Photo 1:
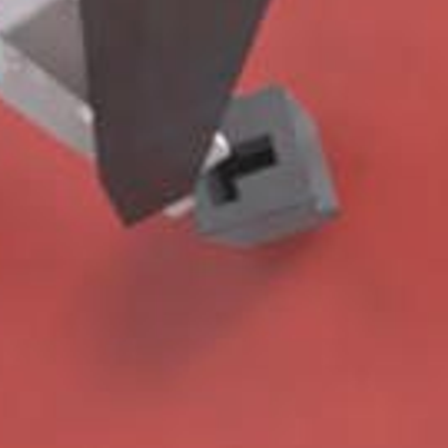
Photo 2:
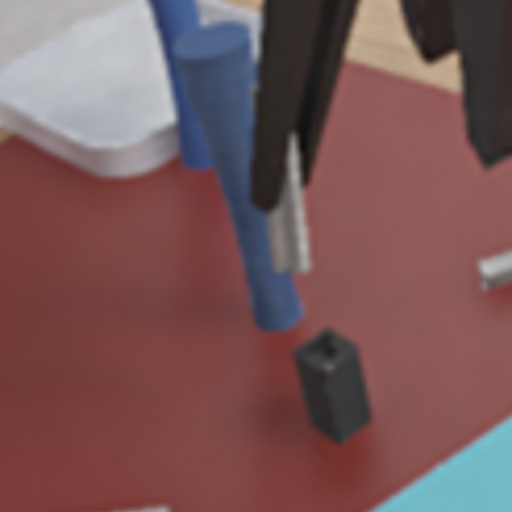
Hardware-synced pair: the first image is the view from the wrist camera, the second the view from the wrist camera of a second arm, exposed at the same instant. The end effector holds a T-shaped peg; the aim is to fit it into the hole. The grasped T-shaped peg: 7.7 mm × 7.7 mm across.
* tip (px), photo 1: [189, 162]
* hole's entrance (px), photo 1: [238, 160]
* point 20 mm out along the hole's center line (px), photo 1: [205, 140]
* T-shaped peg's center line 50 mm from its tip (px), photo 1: [17, 13]
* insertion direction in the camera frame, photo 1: [0.25, -0.09, 0.96]
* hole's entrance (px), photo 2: [324, 348]
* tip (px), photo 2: [295, 268]
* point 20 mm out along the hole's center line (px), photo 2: [311, 291]
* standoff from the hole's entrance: 29.3 mm
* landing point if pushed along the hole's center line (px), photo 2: [314, 353]
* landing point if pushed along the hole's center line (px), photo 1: [240, 188]

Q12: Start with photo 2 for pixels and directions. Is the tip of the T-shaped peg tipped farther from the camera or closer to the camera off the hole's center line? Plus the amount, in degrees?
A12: closer, 3°

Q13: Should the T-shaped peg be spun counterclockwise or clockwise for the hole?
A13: Clockwise

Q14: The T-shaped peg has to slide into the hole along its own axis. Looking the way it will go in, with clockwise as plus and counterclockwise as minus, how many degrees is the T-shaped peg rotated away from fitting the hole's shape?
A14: -14°

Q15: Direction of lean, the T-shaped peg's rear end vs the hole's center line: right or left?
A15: right

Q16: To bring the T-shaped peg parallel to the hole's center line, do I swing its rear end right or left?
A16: left

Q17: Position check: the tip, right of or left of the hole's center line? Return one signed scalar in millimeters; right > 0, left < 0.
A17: -2.9

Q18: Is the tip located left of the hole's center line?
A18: yes
